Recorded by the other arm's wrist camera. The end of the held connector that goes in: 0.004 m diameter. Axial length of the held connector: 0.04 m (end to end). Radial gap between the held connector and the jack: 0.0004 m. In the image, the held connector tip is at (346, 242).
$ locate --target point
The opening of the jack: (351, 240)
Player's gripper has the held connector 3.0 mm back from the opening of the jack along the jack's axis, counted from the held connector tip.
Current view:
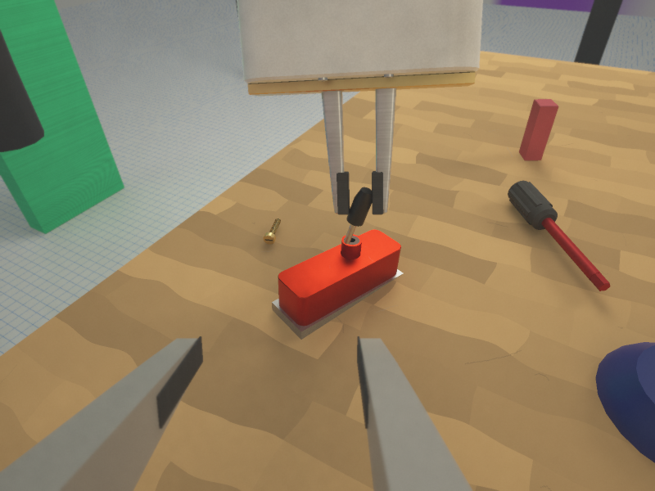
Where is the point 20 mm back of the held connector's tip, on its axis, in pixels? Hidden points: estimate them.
(356, 218)
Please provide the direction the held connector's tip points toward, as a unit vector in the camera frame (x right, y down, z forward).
[-0.27, 0.75, 0.60]
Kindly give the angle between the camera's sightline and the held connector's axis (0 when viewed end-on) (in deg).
54
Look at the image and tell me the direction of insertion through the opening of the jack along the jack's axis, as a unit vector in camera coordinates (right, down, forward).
[-0.04, 0.80, 0.60]
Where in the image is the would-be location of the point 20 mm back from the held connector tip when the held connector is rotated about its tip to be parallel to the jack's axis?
(348, 216)
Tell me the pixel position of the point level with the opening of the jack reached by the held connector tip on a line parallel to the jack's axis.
(346, 246)
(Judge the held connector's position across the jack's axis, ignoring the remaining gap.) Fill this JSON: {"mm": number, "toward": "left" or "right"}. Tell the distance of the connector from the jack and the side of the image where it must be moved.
{"mm": 3.4, "toward": "right"}
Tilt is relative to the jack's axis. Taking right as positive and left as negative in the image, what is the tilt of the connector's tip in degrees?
-14°
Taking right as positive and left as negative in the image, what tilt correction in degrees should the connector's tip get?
14°
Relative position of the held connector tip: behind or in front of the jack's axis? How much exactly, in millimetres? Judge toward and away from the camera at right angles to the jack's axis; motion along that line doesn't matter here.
7.7 mm in front
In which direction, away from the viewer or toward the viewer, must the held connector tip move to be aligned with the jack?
Away
